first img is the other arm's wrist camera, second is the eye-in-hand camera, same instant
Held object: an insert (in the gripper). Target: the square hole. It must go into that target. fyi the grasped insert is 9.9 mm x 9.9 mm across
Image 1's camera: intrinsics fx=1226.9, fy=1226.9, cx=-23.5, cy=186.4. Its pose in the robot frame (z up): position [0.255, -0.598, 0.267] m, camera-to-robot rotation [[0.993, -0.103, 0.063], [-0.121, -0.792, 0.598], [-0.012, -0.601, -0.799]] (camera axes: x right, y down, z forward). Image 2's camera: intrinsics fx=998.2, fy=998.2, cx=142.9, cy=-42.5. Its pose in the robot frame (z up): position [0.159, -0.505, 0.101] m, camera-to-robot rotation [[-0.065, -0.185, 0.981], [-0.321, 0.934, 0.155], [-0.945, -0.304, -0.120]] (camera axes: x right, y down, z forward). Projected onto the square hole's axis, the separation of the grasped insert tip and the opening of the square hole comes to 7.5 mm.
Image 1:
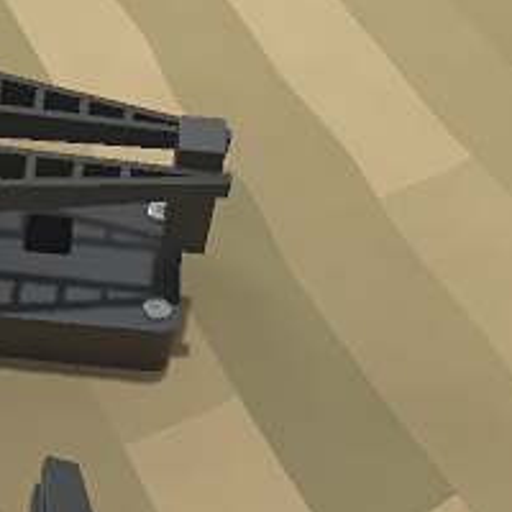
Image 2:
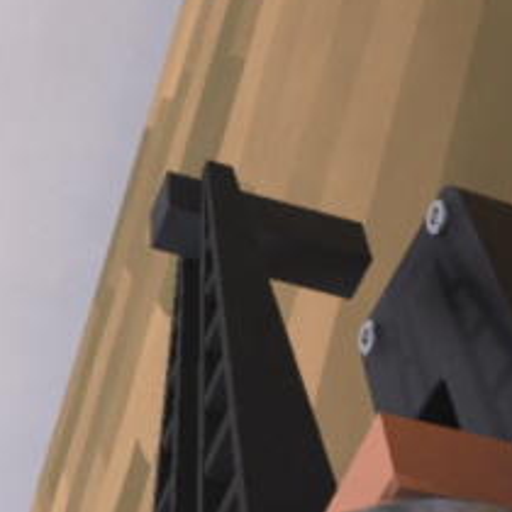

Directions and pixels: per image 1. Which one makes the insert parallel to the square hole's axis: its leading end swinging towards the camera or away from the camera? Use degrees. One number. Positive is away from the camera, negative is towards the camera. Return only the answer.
+1
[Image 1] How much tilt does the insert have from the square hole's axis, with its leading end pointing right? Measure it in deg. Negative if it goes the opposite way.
+1
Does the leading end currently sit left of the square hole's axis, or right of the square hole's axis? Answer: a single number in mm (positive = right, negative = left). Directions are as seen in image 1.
+32
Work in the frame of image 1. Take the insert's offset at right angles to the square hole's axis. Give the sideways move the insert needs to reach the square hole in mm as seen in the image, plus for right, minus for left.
-32 mm
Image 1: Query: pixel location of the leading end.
[183, 236]
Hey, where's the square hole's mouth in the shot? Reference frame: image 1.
[48, 233]
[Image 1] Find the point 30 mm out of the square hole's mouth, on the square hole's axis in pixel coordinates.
[53, 157]
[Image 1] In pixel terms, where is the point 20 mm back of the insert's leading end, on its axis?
[193, 183]
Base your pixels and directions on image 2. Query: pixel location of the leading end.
[357, 261]
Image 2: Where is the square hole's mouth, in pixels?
[435, 431]
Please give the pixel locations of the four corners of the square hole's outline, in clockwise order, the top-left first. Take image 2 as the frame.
[442, 375], [462, 437], [428, 489], [410, 425]
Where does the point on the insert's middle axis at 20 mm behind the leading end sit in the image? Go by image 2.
[251, 233]
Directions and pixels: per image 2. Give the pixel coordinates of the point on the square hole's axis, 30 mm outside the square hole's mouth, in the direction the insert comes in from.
[249, 380]
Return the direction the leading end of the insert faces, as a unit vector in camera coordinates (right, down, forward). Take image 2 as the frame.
[0.95, 0.28, 0.12]
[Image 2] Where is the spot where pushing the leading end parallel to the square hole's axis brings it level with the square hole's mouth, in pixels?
[395, 272]
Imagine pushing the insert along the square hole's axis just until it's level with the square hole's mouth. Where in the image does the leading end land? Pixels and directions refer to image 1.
[179, 253]
